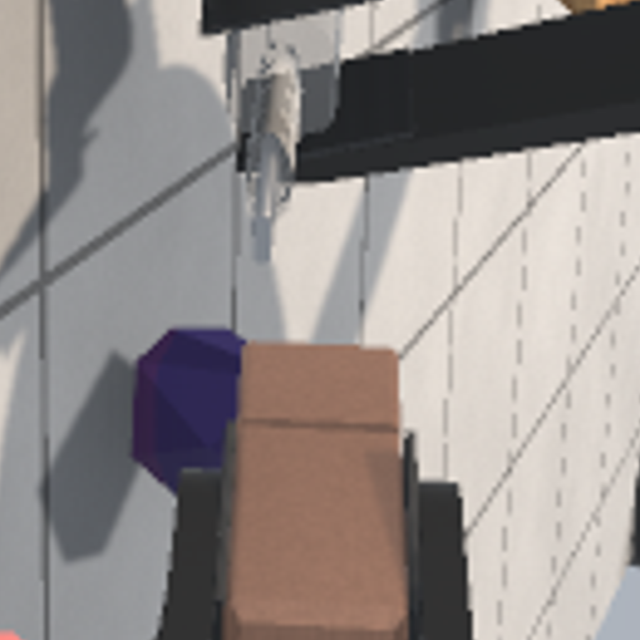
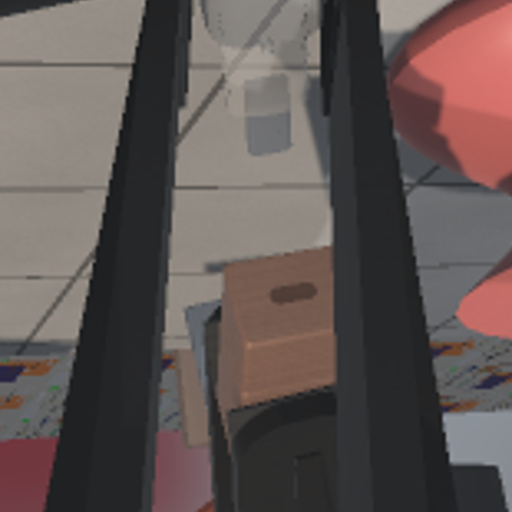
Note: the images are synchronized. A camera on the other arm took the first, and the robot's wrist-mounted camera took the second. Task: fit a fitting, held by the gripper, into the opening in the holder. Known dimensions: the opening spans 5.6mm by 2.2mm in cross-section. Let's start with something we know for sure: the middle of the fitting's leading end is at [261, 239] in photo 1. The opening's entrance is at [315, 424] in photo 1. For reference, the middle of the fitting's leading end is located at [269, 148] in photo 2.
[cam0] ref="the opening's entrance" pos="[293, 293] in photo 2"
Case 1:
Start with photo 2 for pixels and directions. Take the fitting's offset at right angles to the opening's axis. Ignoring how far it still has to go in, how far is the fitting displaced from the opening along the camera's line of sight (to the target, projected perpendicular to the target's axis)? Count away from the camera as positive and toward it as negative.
+3.4 mm

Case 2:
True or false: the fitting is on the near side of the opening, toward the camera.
False

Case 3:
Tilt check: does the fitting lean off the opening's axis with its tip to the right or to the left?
right

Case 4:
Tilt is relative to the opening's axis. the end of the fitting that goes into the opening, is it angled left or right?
right

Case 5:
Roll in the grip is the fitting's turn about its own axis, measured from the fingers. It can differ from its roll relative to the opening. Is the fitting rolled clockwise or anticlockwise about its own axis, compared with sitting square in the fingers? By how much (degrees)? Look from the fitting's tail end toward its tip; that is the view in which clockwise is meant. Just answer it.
13° anticlockwise

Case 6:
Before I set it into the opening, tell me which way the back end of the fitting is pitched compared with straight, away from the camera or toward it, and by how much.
Toward the camera by 4°
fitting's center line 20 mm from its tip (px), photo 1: [277, 106]
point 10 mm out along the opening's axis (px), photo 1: [316, 348]
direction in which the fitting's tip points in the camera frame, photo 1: [-0.11, 0.60, -0.79]
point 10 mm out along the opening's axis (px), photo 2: [298, 241]
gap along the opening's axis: 21.2 mm
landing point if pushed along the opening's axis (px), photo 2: [260, 262]
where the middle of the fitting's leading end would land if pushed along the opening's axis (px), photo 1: [252, 390]
